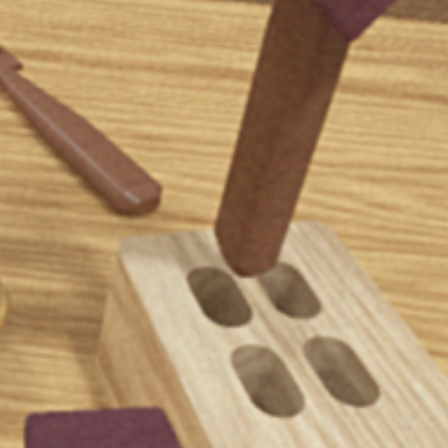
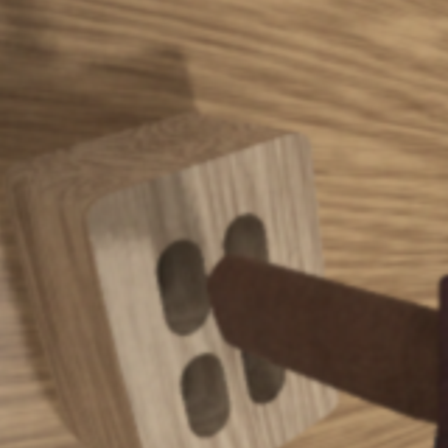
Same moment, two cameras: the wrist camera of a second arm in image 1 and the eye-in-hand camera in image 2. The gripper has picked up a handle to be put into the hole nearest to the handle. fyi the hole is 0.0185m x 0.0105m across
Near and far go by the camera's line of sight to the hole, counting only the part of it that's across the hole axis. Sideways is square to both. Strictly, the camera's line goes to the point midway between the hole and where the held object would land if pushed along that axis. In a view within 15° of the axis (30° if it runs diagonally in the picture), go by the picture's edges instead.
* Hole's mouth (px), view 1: x=219, y=296
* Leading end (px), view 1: x=239, y=262
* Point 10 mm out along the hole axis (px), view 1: x=231, y=257
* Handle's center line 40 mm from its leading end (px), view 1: x=299, y=60
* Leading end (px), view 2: x=221, y=295
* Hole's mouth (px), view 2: x=184, y=288
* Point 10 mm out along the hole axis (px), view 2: x=218, y=303
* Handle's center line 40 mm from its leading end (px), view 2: x=400, y=357
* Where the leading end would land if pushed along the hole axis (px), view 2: x=193, y=283
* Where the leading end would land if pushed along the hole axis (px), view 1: x=228, y=294

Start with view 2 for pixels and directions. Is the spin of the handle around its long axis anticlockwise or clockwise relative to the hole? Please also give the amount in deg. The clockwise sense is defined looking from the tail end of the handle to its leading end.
0 deg

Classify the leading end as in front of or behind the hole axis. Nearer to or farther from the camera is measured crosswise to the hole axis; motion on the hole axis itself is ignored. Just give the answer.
Behind

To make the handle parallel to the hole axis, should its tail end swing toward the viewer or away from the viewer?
Away

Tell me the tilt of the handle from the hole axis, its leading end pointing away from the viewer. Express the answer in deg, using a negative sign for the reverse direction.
+2

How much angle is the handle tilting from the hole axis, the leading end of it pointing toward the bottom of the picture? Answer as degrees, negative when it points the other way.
+2

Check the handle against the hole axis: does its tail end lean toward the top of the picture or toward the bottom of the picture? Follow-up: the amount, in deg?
Up, 2 deg
